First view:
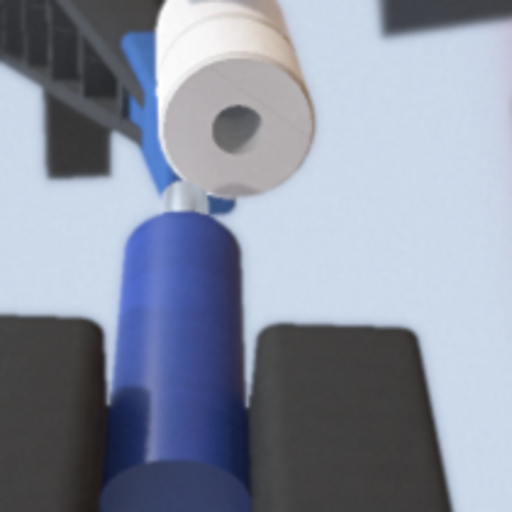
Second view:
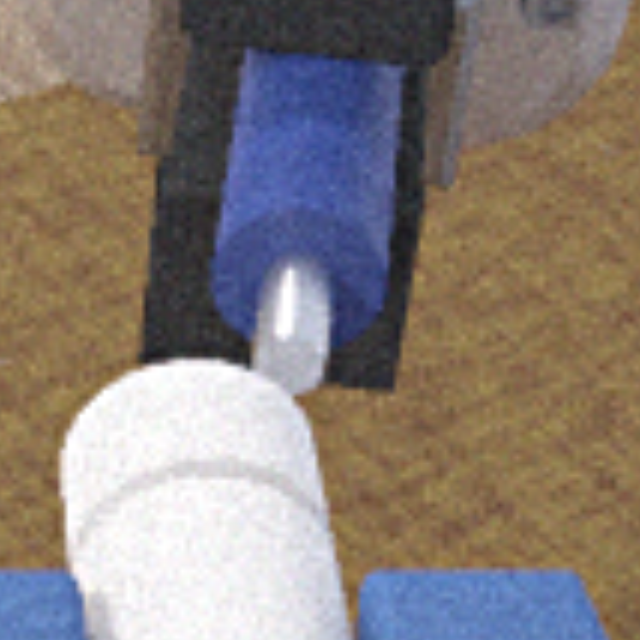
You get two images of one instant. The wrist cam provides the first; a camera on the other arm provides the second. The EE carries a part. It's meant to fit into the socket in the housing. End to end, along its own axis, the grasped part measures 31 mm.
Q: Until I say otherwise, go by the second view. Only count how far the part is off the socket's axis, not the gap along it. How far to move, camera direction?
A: 3 mm away from the camera.
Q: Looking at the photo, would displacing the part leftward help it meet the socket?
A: Yes
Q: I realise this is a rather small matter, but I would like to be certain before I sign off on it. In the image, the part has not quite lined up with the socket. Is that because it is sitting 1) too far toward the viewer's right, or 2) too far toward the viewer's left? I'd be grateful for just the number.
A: 1
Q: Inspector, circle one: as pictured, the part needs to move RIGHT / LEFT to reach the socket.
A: Left
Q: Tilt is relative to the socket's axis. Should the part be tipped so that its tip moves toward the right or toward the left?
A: Its tip should move toward the right.
